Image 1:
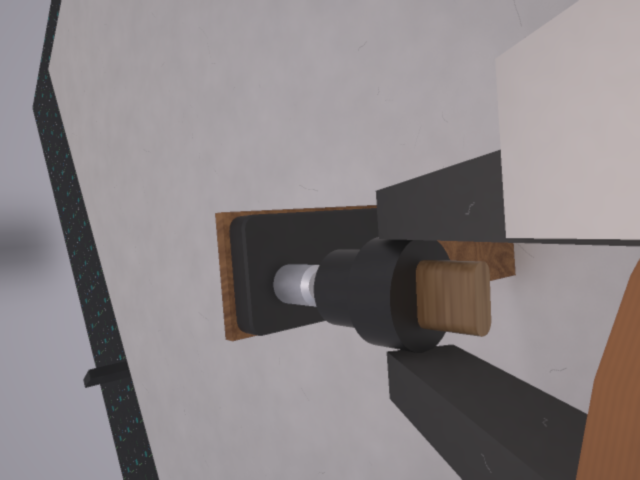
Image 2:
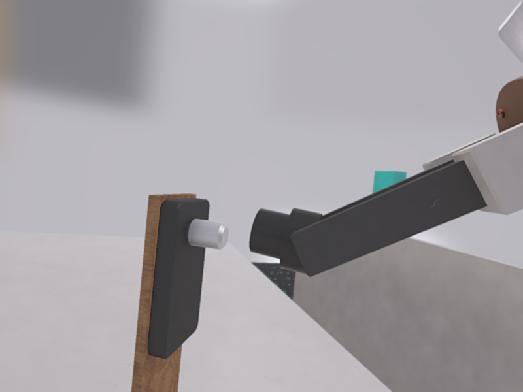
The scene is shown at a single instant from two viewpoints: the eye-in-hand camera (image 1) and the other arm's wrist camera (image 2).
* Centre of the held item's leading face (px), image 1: (339, 287)
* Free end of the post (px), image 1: (320, 285)
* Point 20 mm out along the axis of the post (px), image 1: (359, 288)
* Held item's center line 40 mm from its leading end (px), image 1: (449, 296)
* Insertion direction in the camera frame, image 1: [-0.64, 0.03, 0.77]
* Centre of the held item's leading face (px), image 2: (256, 230)
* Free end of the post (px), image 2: (225, 236)
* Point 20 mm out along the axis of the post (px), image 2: (260, 241)
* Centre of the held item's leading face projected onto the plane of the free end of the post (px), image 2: (227, 225)
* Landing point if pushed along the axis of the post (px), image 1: (307, 285)
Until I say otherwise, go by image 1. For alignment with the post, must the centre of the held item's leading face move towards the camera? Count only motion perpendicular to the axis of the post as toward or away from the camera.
No
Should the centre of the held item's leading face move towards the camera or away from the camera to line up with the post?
Away
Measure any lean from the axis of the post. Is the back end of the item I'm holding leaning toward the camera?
No.
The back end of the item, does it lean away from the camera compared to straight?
Yes
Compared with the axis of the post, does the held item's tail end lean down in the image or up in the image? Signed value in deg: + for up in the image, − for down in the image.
-1
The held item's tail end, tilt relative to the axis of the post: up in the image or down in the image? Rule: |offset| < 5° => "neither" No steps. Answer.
neither
